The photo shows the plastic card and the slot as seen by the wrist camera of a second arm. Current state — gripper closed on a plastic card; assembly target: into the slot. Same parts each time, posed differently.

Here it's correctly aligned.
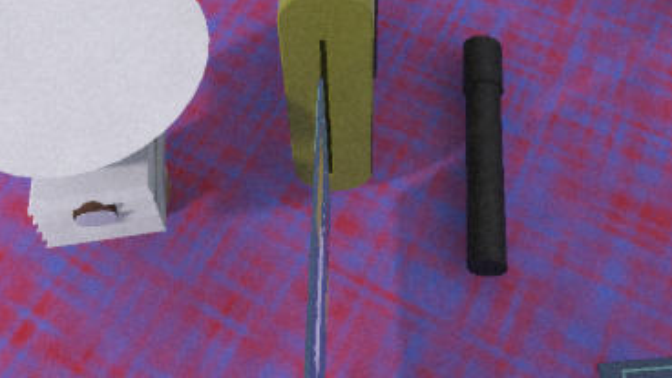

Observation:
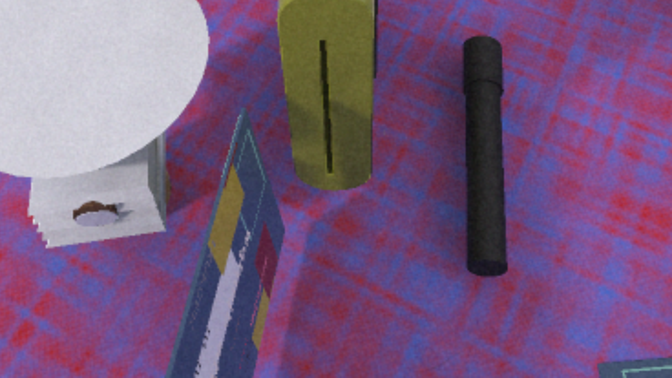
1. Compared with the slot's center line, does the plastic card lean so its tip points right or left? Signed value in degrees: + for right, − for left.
+8
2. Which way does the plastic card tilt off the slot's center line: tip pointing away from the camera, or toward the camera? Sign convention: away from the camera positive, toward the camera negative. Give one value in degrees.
-1
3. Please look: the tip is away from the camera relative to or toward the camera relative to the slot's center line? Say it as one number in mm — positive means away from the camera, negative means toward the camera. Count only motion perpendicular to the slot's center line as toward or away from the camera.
+9.3
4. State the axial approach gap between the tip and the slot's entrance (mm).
10.3 mm

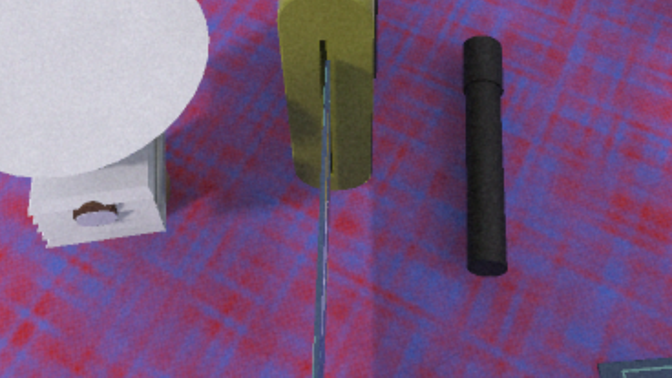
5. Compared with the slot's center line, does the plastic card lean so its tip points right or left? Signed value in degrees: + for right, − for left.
0
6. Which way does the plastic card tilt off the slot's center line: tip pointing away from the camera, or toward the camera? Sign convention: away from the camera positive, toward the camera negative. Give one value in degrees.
+1
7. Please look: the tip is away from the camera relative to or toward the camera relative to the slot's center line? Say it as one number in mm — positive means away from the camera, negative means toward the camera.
+4.5
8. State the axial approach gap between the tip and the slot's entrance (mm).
1.3 mm

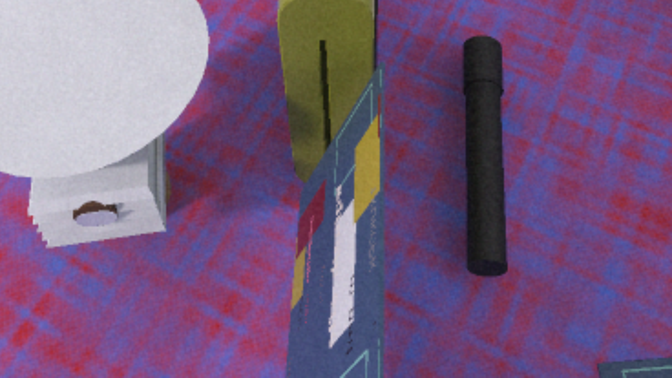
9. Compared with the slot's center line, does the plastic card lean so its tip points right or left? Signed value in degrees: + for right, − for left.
+1
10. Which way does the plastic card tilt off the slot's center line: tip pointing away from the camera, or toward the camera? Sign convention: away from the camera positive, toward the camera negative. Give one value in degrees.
+3
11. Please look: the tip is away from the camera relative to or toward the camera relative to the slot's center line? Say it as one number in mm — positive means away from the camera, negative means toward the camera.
+0.8
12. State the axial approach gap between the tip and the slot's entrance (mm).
3.9 mm

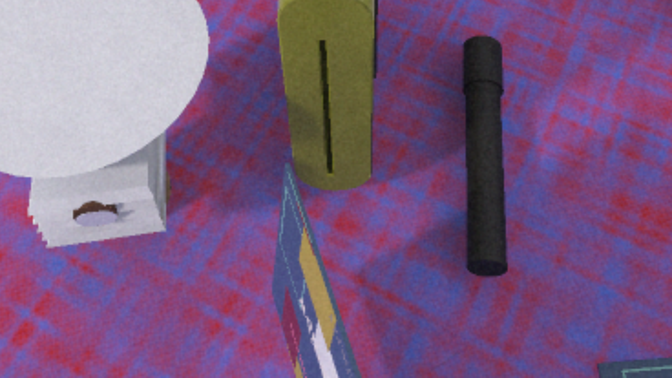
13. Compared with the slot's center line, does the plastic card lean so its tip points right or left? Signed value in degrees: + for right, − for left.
-21
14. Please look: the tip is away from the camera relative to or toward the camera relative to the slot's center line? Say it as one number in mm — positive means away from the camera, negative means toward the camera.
0.0
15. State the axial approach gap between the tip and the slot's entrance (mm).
28.0 mm

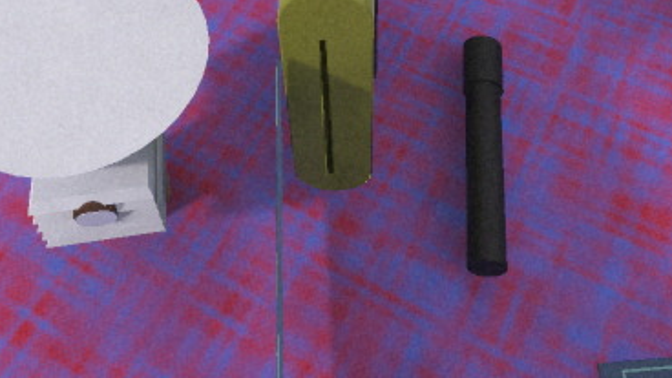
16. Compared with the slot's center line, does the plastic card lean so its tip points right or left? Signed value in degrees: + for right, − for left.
-4
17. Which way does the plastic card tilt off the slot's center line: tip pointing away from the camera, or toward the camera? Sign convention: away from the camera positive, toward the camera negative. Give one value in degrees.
0
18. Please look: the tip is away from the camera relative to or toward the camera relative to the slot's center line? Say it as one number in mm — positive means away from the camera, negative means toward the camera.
+5.1
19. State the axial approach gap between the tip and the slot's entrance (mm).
1.4 mm
